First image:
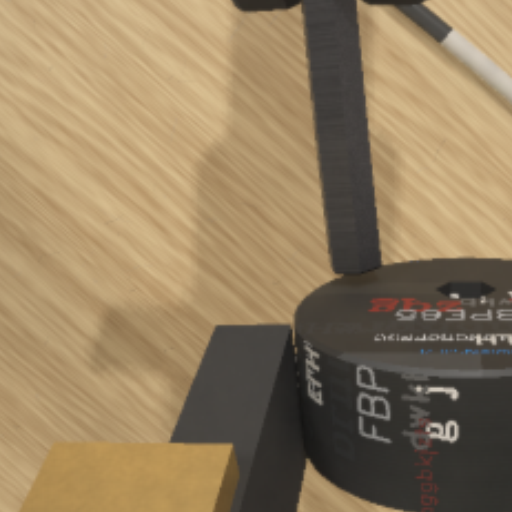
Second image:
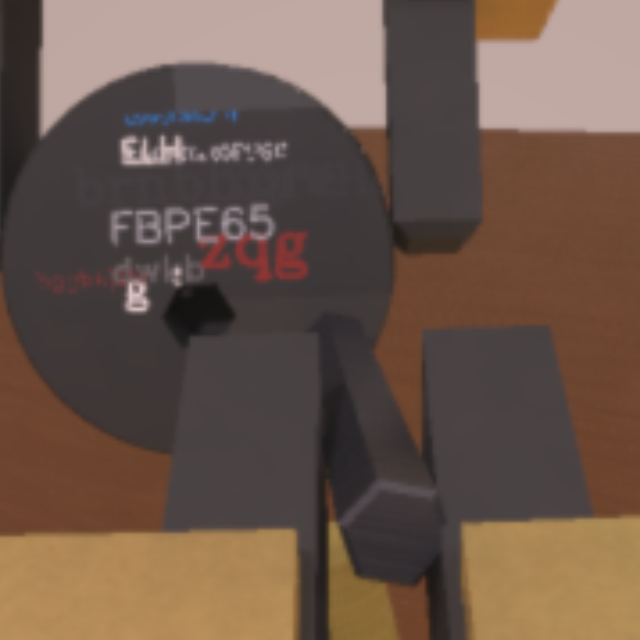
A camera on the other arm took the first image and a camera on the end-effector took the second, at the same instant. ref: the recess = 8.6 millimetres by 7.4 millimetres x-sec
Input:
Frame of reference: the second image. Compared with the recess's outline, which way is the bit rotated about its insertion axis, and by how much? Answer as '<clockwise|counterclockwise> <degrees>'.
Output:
clockwise 14

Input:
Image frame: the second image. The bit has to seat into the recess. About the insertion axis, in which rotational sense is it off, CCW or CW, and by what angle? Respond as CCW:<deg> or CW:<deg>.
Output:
CW:14

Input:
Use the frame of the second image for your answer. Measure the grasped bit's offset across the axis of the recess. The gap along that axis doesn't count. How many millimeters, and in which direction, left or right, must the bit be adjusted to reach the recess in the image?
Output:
15.4 mm, left

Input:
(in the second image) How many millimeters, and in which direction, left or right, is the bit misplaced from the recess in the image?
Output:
15.4 mm, right

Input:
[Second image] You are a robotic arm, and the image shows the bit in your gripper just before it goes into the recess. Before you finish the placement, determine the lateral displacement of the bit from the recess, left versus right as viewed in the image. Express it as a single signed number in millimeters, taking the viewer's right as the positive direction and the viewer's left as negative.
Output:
+15.4 mm

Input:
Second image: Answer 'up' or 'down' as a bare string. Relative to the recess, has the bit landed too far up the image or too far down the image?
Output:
down

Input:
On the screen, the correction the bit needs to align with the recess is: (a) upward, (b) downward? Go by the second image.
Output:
(a) upward

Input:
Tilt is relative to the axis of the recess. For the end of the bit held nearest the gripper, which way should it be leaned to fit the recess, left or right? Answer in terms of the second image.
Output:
left

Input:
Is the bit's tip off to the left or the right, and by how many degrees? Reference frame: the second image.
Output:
The left, 4°
